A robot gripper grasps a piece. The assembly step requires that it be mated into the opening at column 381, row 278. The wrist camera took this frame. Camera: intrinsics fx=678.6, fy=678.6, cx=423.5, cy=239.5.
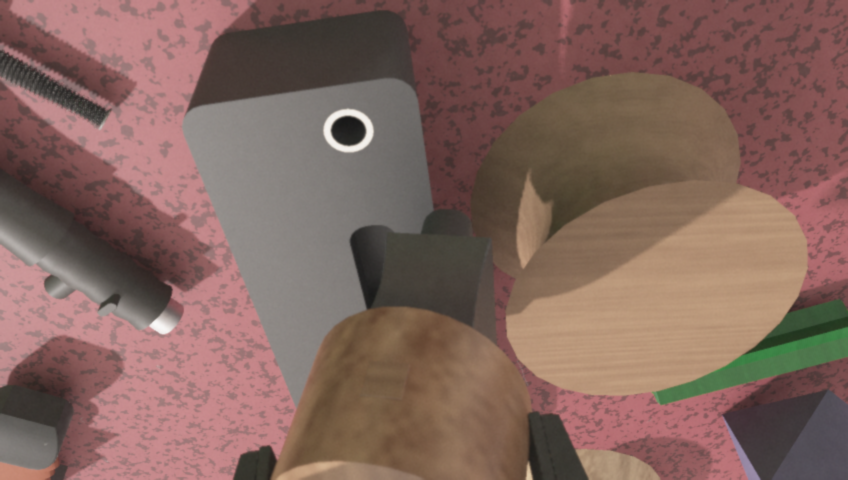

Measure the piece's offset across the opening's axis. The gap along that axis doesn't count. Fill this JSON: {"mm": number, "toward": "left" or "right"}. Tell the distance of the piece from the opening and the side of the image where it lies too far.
{"mm": 16.3, "toward": "right"}
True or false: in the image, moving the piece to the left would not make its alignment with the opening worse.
True
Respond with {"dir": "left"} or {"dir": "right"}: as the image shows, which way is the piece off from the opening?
{"dir": "right"}
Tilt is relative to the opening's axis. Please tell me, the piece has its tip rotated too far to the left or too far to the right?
Too far to the right.
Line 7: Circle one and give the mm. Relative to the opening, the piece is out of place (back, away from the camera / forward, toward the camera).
Forward, toward the camera, 6.3 mm
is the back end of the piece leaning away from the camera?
yes
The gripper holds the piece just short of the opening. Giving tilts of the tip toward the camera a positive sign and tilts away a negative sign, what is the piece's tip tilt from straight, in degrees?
+3°
